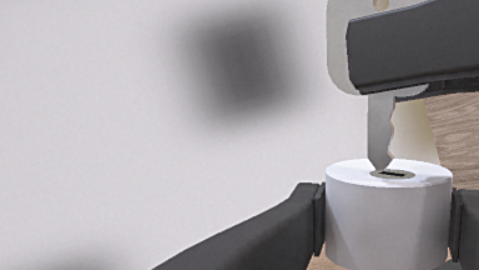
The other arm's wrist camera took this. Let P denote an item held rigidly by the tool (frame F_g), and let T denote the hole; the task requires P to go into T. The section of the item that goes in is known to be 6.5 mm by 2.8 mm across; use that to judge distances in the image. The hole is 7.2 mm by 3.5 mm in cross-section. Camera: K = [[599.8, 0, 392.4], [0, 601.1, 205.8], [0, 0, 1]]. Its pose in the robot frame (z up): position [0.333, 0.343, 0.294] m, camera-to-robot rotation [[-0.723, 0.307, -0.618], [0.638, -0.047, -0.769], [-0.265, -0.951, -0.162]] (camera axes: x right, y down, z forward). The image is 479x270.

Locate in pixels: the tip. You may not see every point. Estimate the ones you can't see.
[381, 169]
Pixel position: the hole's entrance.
[392, 174]
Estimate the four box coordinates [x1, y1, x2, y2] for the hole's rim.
[377, 171, 407, 177]
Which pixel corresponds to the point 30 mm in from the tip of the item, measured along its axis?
[382, 47]
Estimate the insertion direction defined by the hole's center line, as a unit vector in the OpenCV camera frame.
[-0.04, 0.96, 0.27]
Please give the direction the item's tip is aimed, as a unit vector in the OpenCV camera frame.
[-0.01, 0.97, 0.24]
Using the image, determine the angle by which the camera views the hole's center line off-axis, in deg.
77 degrees
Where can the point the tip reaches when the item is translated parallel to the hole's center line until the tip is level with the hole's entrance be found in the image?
[380, 180]
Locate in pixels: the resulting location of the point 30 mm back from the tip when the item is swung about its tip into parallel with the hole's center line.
[385, 47]
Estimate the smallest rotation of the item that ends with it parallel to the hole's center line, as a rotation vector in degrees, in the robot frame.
[-2, 0, 0]
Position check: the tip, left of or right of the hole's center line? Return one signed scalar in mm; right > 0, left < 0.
-3
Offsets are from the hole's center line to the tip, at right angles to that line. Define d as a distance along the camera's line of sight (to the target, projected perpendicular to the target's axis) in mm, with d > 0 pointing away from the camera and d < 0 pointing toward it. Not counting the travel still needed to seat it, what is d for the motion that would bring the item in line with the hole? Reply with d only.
8
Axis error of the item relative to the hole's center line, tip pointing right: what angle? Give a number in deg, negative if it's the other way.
1
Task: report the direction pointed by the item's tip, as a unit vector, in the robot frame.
[0.16, -0.24, -0.96]
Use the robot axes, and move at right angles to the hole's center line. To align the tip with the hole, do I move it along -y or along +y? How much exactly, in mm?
-y, 4 mm
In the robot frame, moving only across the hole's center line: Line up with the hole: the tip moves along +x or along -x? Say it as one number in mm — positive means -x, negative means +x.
8
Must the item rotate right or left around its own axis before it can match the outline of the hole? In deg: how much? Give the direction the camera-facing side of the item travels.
Left, 12 degrees
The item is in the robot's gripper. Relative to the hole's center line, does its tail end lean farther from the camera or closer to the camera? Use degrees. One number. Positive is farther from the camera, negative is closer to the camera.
2
